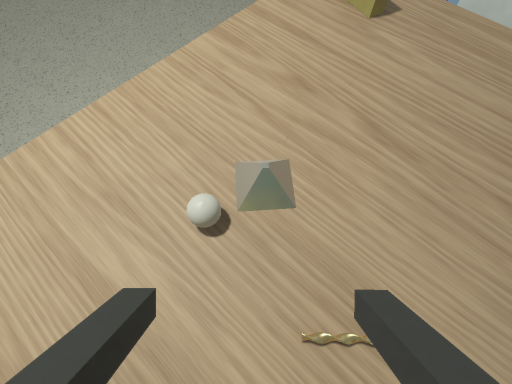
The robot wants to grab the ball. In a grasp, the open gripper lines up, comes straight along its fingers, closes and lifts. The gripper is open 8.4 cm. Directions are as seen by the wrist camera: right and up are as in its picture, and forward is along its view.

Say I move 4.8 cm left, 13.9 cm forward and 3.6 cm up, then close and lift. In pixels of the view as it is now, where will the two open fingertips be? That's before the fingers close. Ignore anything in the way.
(155, 204) and (248, 204)

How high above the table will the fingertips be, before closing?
1.3 cm

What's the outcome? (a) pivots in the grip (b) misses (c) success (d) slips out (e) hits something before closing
c

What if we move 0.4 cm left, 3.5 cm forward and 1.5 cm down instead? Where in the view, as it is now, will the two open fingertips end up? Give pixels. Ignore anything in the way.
(170, 304) and (324, 305)

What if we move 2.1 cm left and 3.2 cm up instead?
(107, 226) and (304, 228)

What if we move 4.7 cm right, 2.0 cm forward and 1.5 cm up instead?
(266, 254) and (435, 256)
